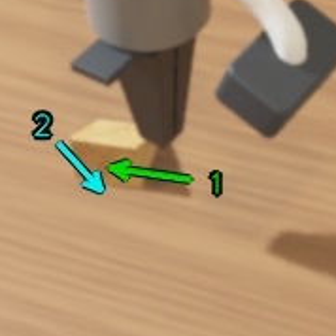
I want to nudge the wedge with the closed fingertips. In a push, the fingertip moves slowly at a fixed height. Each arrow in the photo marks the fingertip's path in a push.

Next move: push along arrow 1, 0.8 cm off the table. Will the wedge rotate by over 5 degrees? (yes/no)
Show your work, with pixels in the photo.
The push goes from [189, 179] to [111, 168].
In the photo, it goes mostly left.
The center of mass is at [115, 149].
The push's line passes below the center of mass.
Pushing left, below the center of mass, turns it clockwise.
Answer: yes
